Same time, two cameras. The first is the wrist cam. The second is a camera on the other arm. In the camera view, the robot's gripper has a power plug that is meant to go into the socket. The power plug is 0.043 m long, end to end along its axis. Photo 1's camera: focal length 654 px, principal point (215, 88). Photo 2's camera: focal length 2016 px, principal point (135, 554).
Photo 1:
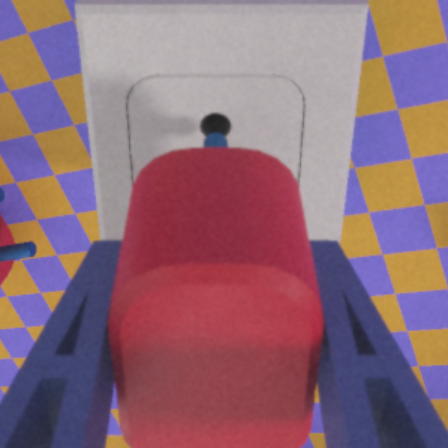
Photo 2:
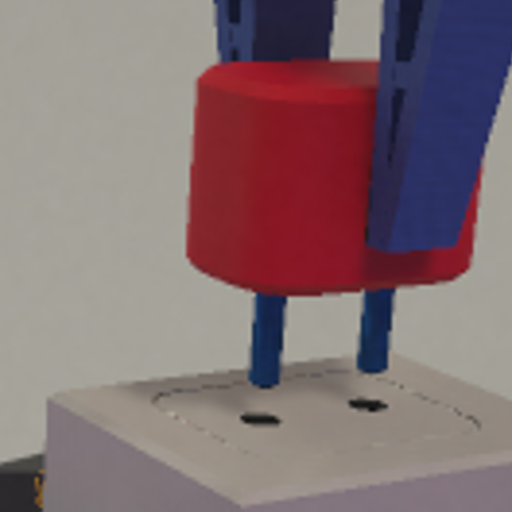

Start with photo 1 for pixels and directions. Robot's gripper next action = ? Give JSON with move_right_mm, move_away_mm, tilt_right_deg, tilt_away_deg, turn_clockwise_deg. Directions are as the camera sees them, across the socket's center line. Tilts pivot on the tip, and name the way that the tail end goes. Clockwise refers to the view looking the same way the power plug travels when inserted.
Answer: {"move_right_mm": 0.0, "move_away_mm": 0.0, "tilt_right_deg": 0, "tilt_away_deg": 0, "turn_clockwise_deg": 0}
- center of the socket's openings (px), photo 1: (215, 168)
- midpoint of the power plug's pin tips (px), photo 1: (215, 184)
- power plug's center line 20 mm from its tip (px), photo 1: (215, 262)
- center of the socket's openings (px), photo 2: (315, 412)
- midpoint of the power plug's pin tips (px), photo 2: (318, 377)
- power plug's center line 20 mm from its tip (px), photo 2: (331, 239)
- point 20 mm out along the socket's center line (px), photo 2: (327, 275)
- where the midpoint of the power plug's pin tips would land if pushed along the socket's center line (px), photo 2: (315, 412)
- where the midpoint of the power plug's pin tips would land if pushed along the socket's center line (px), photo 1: (215, 168)
